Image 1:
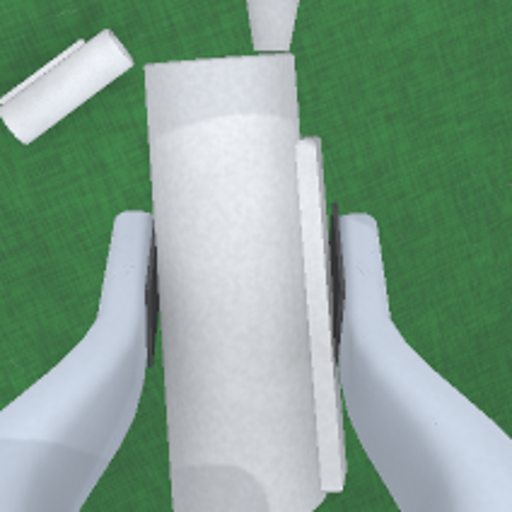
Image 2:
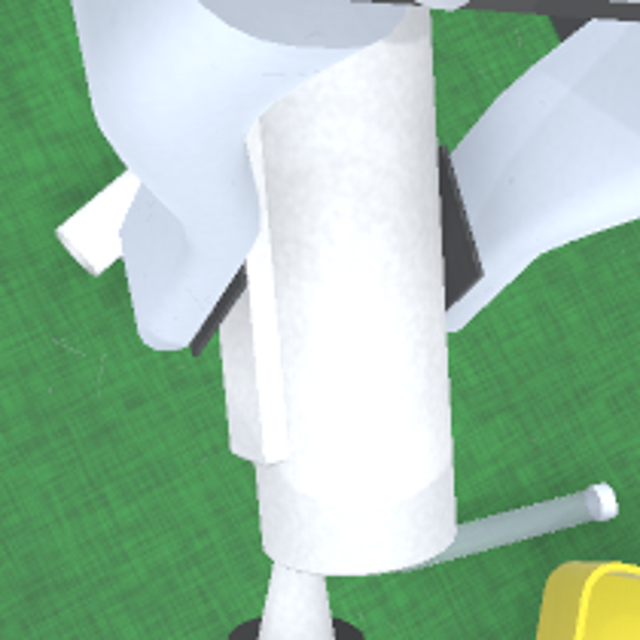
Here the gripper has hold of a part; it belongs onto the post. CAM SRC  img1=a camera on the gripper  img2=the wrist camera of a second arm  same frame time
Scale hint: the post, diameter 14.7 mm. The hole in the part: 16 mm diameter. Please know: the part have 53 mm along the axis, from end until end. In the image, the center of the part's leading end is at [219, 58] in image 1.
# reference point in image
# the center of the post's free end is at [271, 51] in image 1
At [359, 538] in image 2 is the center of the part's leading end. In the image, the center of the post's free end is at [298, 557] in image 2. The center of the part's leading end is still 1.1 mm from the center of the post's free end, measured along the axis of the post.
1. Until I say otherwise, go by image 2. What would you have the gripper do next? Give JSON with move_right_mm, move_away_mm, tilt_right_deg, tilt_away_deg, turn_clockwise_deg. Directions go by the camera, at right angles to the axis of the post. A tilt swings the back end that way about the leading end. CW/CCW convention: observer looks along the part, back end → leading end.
{"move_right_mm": -5.8, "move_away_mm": -2.8, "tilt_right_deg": 6, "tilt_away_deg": 2, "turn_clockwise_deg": 0}
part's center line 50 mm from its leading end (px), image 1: [248, 470]
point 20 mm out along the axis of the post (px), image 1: [267, 212]
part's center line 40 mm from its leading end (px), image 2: [329, 115]
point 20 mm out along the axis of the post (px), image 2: [302, 350]
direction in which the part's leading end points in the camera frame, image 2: [0.06, 0.96, 0.27]
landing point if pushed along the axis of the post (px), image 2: [359, 548]
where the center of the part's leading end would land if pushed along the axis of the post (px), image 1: [219, 50]
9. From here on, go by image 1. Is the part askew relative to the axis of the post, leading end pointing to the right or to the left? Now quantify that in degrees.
left, 6°
